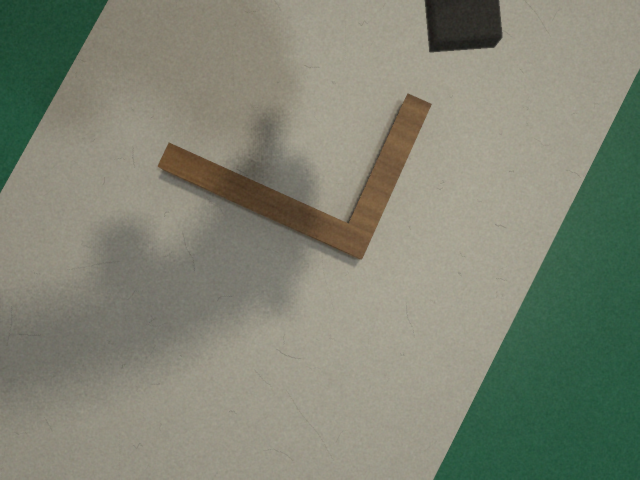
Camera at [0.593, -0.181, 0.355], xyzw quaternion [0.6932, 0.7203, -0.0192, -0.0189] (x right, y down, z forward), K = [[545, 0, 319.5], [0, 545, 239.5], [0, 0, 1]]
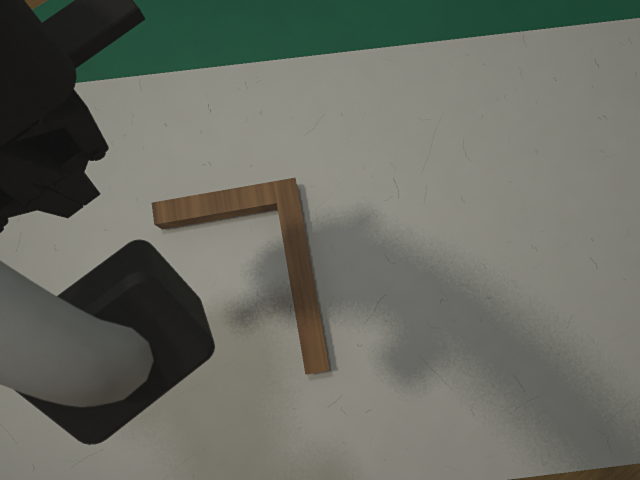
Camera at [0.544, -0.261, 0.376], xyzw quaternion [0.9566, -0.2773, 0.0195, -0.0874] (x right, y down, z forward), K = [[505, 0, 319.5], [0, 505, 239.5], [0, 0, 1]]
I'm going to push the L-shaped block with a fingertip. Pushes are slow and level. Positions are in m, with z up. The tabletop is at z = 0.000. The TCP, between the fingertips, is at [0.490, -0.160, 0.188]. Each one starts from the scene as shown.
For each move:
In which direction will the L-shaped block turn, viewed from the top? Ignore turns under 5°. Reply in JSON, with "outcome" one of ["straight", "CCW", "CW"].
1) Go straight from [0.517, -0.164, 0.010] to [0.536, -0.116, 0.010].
{"outcome": "CW"}
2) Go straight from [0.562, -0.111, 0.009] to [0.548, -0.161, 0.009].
{"outcome": "straight"}
